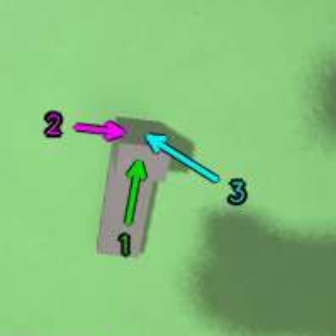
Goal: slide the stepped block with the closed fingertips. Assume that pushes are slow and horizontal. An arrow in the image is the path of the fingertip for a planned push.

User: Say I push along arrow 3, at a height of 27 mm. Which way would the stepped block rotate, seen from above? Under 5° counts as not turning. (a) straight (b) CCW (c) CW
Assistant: b

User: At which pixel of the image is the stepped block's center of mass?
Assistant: (132, 176)

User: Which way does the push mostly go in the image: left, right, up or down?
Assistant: left

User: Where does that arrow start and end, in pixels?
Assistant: From (215, 179) to (149, 137)
